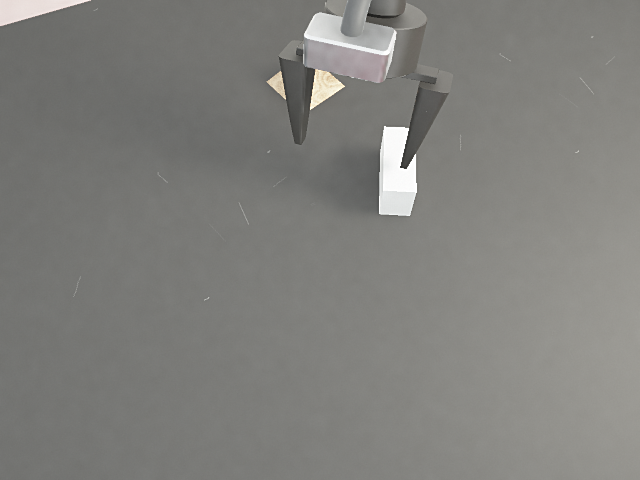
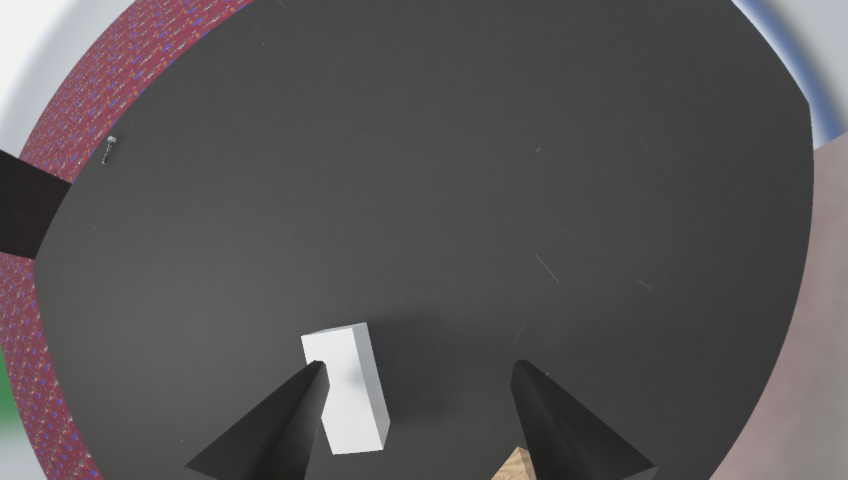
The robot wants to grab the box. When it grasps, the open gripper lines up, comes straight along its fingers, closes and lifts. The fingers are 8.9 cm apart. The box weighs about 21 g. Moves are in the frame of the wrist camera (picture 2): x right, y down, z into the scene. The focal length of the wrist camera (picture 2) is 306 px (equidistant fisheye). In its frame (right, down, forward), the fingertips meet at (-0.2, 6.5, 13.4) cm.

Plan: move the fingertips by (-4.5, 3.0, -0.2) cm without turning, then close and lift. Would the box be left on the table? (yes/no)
yes

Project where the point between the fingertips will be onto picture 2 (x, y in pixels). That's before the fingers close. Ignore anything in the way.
(333, 426)

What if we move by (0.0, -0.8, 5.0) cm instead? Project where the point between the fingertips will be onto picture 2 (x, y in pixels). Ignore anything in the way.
(420, 332)

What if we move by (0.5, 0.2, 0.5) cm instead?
(430, 377)

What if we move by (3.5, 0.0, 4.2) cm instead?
(478, 347)

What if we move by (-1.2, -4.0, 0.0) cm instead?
(393, 295)

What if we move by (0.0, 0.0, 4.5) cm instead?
(420, 346)

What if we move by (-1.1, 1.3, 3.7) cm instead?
(401, 370)

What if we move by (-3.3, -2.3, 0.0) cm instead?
(348, 330)
